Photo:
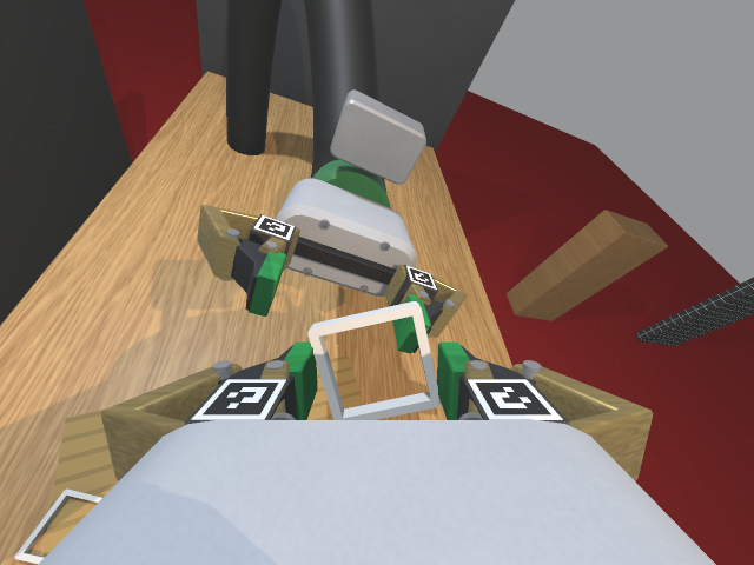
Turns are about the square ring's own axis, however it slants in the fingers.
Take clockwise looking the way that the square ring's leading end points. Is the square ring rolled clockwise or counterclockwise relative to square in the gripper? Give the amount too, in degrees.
Counterclockwise, 13 degrees
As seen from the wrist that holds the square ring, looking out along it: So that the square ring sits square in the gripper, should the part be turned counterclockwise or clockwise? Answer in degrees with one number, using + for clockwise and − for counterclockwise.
13
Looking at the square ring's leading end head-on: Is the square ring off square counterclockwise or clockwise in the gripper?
Clockwise
